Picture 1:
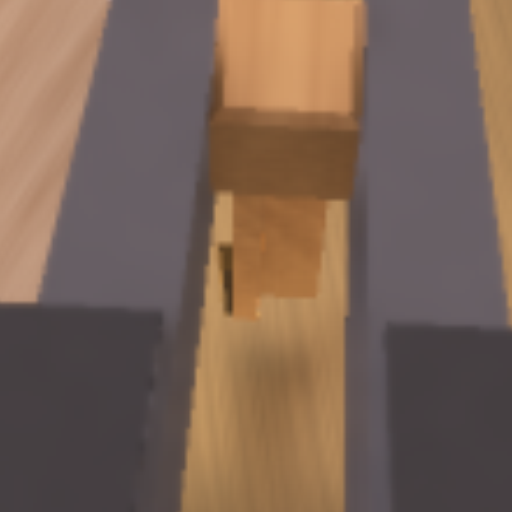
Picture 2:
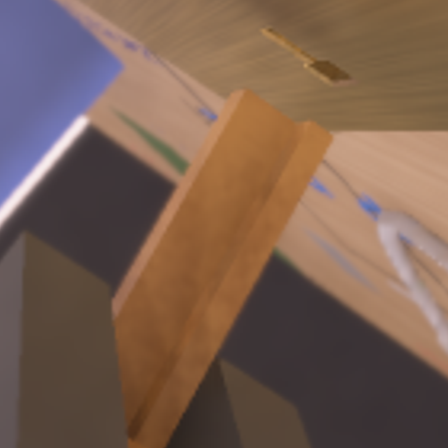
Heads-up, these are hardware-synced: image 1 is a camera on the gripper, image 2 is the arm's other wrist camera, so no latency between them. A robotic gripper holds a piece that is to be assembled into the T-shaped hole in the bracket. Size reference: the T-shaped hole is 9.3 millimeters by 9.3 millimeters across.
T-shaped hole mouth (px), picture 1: (264, 275)
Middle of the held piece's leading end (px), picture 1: (276, 282)
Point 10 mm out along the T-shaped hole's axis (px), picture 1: (267, 220)
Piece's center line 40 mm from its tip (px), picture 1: (286, 105)
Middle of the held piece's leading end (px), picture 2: (275, 116)
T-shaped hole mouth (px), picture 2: (305, 57)
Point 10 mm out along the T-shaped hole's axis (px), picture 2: (249, 140)
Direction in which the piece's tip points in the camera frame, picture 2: [0.50, -0.84, 0.20]
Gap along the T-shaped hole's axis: 7 mm
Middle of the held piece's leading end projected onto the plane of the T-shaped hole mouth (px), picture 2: (319, 51)
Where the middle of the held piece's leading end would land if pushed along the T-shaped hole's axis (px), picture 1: (274, 322)
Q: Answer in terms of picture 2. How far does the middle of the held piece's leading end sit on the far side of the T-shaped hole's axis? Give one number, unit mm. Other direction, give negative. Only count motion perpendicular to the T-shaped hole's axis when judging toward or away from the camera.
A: -6
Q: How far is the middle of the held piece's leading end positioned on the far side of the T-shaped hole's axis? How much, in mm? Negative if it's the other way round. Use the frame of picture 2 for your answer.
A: -6
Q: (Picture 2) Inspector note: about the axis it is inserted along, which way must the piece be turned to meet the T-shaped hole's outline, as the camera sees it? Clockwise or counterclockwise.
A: counterclockwise
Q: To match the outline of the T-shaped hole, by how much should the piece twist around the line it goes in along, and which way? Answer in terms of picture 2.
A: Anticlockwise, 9°.
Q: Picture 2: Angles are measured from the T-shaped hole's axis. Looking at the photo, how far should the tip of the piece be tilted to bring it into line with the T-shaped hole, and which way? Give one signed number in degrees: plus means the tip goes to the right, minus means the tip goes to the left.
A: 4°
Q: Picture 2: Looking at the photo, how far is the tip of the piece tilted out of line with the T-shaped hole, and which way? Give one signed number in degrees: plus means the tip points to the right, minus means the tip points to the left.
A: -4°
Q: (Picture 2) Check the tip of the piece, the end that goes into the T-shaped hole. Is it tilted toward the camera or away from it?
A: Away from it
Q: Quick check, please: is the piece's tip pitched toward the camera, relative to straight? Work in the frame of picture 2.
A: No
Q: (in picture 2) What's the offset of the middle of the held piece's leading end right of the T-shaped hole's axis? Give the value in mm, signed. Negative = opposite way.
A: 1
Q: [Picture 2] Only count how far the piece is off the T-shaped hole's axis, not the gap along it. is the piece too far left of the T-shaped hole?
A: no
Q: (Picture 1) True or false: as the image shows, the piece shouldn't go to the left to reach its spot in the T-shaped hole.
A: False
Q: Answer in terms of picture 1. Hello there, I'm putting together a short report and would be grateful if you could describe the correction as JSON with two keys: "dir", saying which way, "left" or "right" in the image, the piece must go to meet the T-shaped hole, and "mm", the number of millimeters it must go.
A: {"dir": "left", "mm": 1}
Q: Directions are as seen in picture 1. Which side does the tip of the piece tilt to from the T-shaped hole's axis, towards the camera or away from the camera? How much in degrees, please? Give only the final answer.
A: Away, 14°
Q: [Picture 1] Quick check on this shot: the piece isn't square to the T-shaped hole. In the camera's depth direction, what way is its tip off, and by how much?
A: Away from the camera, 14°
